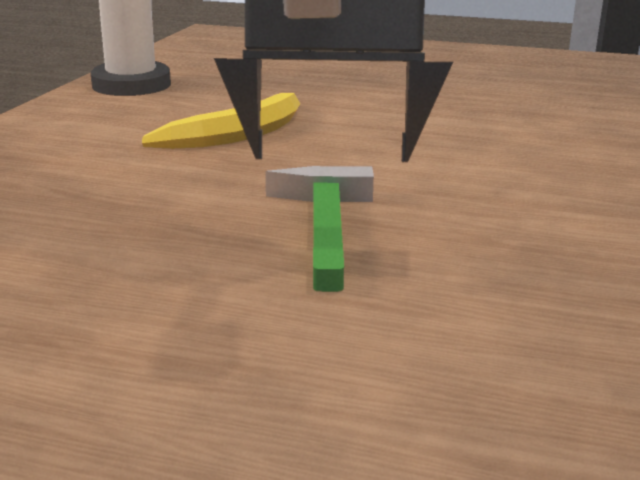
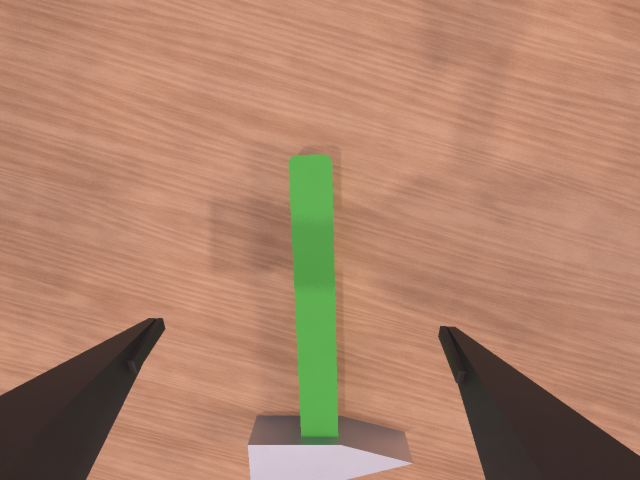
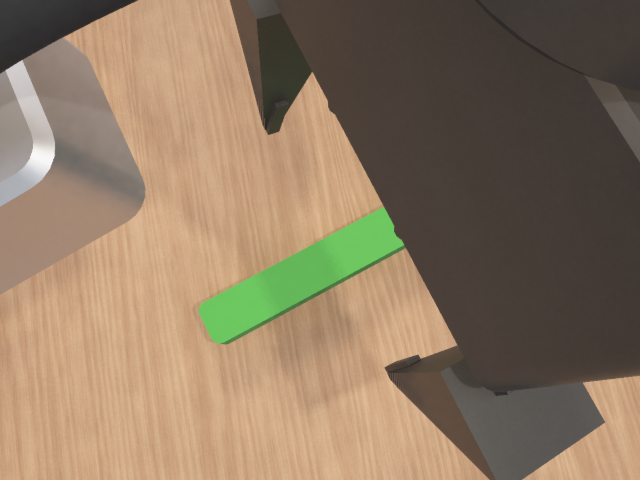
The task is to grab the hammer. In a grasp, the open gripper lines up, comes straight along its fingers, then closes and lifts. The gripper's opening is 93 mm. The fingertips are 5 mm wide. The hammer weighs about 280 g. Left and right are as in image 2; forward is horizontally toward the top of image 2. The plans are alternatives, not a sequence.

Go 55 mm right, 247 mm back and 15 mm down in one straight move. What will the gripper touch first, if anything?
Nothing

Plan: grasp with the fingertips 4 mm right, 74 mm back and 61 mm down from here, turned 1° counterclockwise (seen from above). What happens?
It's held firmly, and lifts cleanly.
